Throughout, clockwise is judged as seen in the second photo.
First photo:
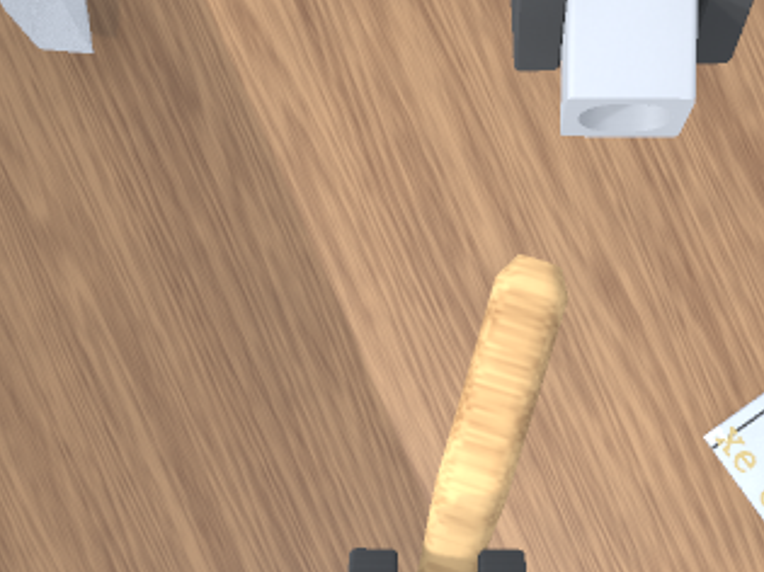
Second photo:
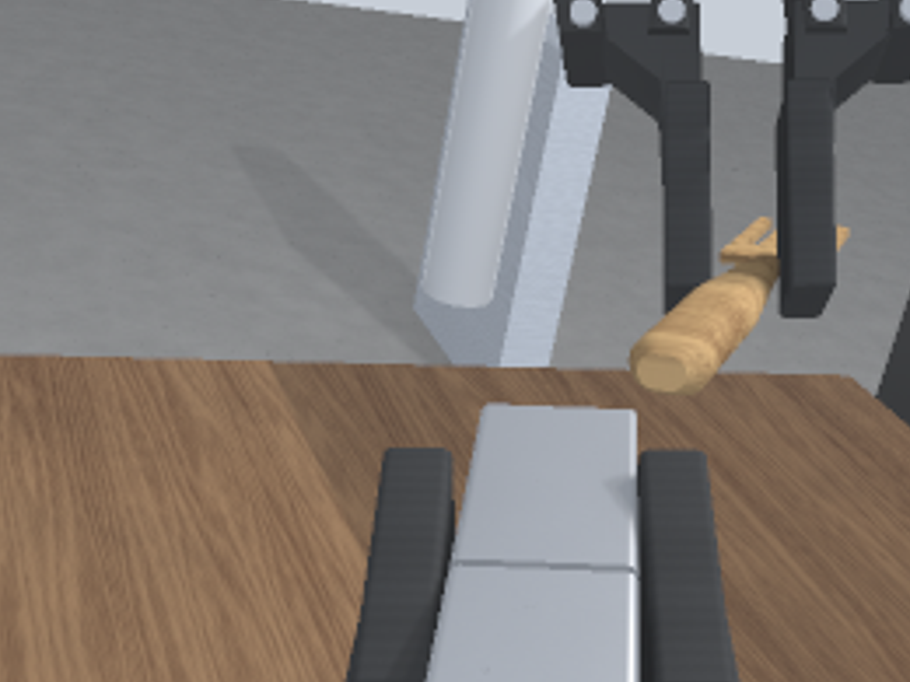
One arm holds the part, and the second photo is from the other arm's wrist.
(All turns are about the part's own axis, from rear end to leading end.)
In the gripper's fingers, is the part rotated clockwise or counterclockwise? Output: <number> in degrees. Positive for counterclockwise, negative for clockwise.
-4

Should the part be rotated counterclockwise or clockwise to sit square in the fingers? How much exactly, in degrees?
4° counterclockwise
